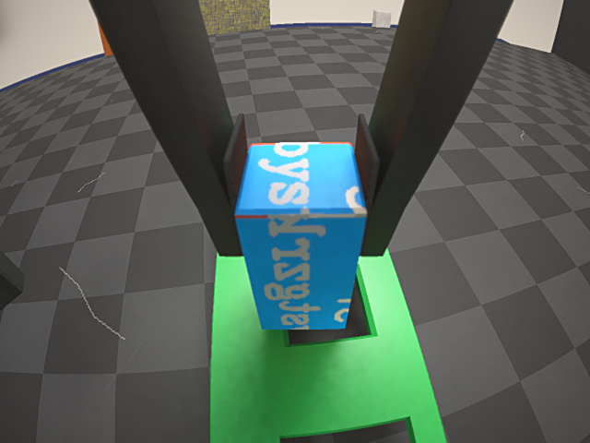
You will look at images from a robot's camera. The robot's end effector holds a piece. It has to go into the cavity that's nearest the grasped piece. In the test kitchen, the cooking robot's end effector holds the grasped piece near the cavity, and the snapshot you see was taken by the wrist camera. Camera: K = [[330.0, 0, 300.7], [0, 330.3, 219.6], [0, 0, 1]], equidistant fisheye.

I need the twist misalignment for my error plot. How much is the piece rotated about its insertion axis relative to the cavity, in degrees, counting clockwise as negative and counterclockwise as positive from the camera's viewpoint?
-6°
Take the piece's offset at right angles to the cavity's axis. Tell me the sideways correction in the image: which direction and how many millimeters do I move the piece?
Right, 7.8 mm
